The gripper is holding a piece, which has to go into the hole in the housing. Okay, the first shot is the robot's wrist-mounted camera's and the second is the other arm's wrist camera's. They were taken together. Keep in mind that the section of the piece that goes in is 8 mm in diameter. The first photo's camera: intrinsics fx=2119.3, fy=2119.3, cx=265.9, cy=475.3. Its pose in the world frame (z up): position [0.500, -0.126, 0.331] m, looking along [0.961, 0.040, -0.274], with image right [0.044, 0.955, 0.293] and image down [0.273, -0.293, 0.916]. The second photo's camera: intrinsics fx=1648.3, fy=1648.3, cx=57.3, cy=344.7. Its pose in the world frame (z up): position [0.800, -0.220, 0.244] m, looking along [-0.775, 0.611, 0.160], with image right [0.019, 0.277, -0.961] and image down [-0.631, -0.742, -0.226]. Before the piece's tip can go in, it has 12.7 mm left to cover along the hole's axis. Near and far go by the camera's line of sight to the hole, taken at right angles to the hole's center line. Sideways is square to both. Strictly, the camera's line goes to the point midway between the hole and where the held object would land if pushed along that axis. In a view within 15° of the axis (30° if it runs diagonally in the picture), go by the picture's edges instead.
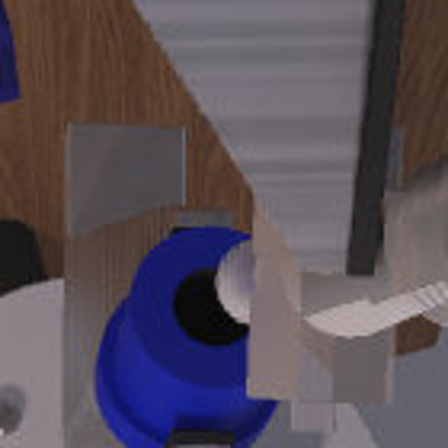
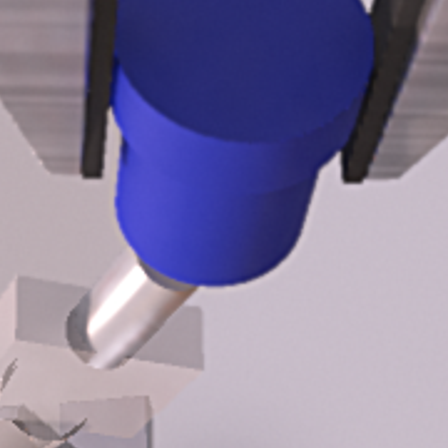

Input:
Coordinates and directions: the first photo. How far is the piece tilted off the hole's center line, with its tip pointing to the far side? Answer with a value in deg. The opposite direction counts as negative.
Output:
16

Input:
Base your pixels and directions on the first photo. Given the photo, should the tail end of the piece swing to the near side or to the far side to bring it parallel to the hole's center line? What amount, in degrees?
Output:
16° to the far side
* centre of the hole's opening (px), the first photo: [215, 306]
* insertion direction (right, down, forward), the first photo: [-0.16, 0.27, 0.95]
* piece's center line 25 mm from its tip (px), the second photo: [80, 357]
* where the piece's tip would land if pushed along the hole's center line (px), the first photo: [238, 328]
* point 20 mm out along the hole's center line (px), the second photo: [188, 312]
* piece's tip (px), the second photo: [172, 255]
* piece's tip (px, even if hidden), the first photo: [258, 282]

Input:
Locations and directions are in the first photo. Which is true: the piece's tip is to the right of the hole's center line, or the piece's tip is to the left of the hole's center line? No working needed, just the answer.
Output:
right

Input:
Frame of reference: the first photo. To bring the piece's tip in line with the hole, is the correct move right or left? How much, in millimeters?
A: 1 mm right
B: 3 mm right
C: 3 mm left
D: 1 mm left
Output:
C
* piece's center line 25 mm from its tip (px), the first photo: [317, 270]

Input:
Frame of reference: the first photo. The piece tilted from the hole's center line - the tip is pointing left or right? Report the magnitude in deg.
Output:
9° left

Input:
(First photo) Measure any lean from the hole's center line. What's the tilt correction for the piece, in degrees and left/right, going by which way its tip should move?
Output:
9° right
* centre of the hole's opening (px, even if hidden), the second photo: [210, 204]

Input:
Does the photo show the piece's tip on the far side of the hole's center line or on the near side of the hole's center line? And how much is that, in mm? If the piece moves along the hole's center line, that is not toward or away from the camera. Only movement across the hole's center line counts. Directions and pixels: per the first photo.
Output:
1 mm to the near side
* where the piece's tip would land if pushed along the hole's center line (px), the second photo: [184, 182]
